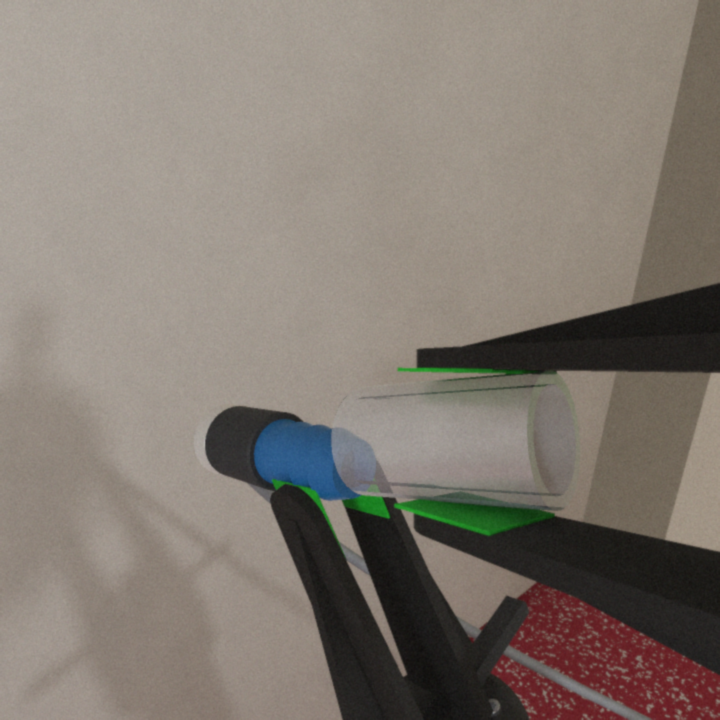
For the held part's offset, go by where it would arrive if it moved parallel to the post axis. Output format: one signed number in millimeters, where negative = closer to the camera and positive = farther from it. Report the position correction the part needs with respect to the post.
8.4
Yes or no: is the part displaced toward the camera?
Yes
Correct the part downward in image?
Yes
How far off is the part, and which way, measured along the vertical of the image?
6.7 mm toward the top
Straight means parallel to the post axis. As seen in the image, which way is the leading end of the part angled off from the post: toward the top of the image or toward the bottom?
bottom
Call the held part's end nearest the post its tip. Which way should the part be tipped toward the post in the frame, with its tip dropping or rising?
rising
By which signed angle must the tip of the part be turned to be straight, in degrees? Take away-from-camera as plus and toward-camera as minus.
+5.0°
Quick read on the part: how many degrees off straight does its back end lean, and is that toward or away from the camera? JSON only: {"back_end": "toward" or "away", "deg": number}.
{"back_end": "away", "deg": 5.0}
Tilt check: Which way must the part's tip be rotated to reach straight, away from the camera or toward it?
The tip must be rotated 5.0° away from the camera.
